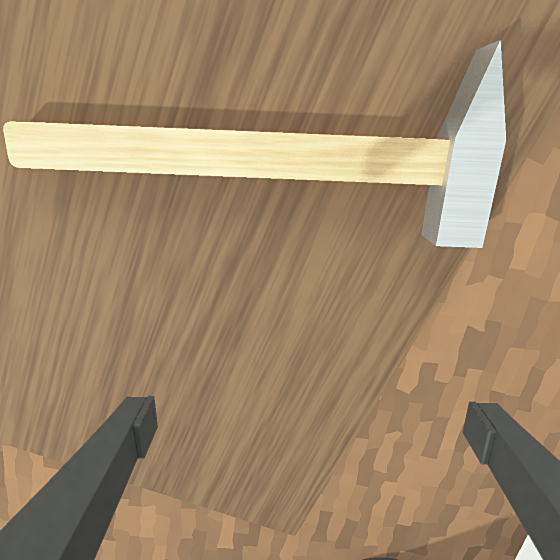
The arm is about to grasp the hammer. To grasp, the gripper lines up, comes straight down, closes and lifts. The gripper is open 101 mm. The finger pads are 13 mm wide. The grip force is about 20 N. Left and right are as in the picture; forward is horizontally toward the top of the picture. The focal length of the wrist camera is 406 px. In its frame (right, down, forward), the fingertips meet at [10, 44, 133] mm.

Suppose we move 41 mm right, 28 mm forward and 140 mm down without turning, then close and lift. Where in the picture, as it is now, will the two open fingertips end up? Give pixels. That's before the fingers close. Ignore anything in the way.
[282, 228] and [444, 231]

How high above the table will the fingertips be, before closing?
5 mm

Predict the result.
A finger hits the hammer on the way in.
